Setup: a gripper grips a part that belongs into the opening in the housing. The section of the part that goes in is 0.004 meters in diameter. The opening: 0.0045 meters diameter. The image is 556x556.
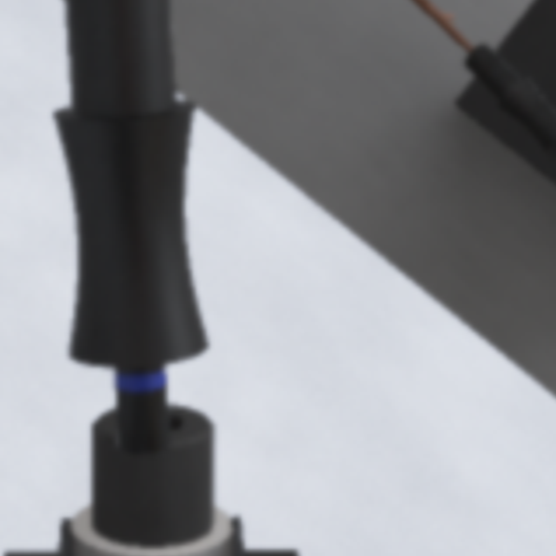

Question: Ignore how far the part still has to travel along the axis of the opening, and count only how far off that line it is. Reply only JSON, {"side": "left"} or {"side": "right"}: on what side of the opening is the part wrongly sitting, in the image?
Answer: {"side": "left"}

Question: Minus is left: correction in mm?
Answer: 1 mm

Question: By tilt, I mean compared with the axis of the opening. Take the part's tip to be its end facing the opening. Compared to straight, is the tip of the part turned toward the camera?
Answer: Yes

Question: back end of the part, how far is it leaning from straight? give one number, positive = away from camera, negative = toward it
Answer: +4°

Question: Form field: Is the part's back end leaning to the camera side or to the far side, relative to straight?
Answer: The back end leans 4° to the far side.

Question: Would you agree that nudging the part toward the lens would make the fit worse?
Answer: Yes

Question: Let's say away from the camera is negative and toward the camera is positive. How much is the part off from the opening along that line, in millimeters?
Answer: +7 mm

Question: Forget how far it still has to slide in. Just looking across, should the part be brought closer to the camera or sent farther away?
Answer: farther away

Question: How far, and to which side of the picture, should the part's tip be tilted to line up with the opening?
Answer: 4° to the left

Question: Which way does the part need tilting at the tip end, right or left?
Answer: Left

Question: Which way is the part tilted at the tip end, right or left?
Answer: Right
